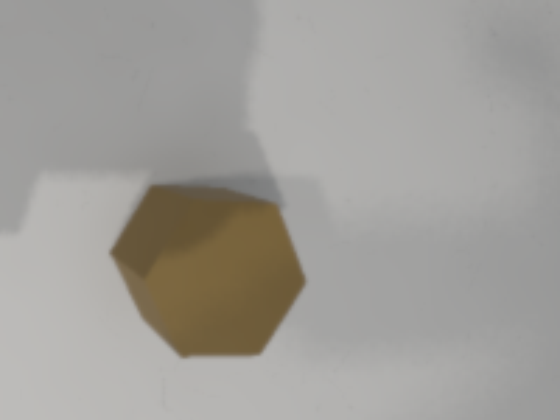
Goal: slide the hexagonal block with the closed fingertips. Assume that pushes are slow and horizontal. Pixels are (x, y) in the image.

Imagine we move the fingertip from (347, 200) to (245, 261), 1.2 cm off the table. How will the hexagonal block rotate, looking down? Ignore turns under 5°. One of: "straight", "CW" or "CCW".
CW

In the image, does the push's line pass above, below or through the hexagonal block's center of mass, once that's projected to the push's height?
Below it

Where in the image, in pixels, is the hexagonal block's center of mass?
(205, 266)

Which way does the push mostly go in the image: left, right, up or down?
left
